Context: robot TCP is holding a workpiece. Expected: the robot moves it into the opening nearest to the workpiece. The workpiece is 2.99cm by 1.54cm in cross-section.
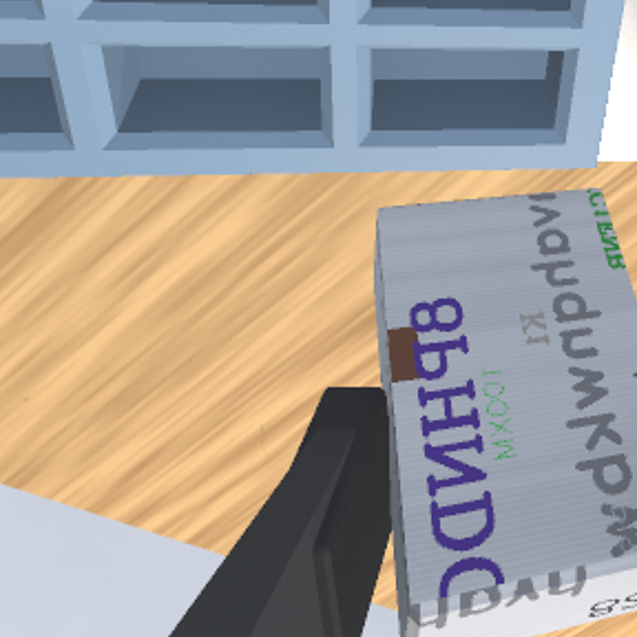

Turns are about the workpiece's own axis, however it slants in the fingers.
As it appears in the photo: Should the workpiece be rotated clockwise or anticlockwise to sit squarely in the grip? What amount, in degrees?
anticlockwise, 13°
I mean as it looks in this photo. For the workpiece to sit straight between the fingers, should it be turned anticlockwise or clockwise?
anticlockwise
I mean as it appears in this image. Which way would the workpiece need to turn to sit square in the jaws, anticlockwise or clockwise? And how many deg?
anticlockwise, 13°
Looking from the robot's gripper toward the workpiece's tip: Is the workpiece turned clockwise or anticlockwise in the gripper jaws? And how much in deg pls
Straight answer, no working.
clockwise, 13°
